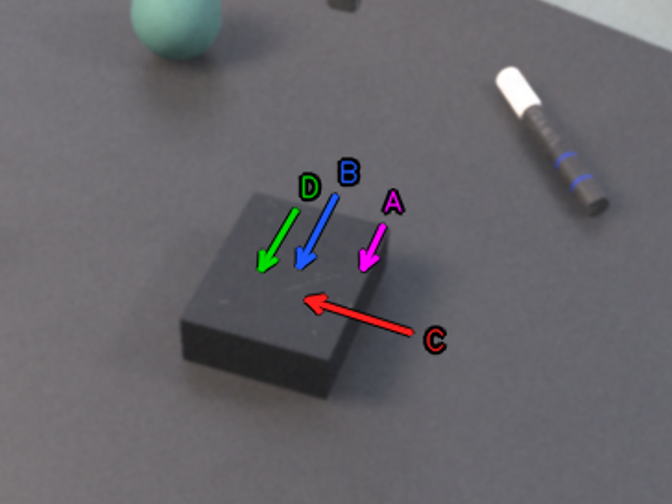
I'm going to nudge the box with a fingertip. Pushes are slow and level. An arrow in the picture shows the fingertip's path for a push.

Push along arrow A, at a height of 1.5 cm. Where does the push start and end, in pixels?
From (382, 226) to (363, 268)

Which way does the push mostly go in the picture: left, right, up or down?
down

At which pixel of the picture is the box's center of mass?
(288, 291)

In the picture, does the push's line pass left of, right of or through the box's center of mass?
Right of it

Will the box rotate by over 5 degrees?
Yes.
